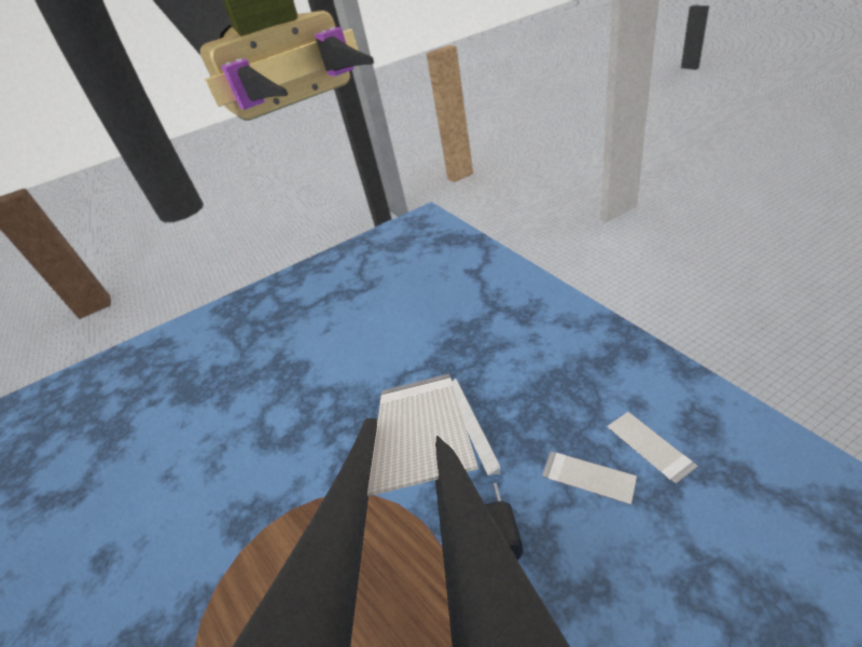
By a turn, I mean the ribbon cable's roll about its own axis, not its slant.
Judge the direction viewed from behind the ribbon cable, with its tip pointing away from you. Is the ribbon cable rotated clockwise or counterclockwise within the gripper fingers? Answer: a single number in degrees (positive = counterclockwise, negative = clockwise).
15

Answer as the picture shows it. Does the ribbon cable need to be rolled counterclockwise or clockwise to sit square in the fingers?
Clockwise
